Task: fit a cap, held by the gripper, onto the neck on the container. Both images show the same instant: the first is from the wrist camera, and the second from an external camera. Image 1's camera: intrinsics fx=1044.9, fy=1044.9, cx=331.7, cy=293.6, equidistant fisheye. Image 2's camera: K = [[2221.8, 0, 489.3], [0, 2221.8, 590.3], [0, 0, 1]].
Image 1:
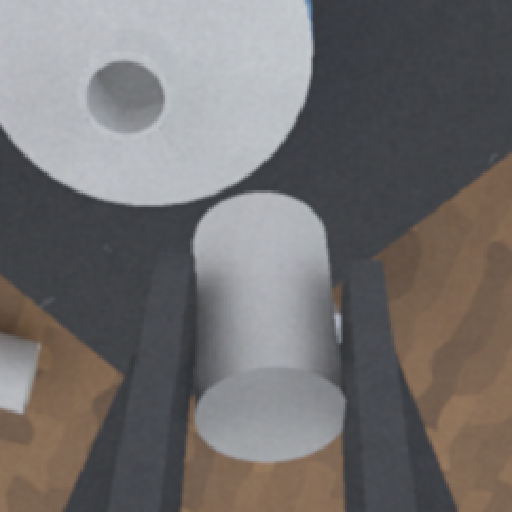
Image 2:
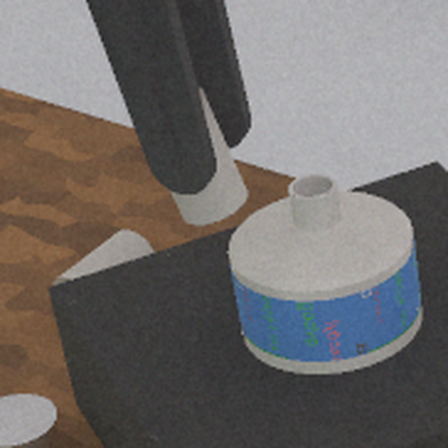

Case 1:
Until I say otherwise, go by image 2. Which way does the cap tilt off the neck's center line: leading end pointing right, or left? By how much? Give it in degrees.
13 degrees right

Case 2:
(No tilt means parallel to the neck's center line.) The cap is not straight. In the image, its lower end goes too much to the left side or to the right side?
right

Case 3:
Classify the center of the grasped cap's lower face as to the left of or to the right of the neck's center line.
left

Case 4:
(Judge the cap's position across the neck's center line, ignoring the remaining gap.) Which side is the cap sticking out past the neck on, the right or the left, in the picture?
left

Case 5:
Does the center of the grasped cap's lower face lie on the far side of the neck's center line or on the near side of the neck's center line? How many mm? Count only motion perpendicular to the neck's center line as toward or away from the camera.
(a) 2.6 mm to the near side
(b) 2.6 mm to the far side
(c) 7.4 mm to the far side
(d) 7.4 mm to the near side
d

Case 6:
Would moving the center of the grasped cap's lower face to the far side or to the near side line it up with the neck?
far side
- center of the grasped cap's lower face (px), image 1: [259, 241]
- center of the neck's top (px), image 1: [125, 98]
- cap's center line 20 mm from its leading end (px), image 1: [266, 350]
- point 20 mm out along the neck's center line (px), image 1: [100, 163]
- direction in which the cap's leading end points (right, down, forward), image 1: [-0.09, -0.71, 0.70]
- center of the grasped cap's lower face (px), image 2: [215, 205]
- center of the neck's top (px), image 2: [312, 186]
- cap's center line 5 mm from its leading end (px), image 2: [208, 189]
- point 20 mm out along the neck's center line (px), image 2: [302, 118]
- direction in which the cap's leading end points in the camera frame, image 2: [0.30, 0.72, 0.63]
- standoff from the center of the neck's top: 2.9 mm
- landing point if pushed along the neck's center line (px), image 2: [217, 215]
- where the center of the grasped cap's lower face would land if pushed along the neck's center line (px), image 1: [260, 231]

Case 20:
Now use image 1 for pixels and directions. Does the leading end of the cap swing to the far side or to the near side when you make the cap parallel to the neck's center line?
far side
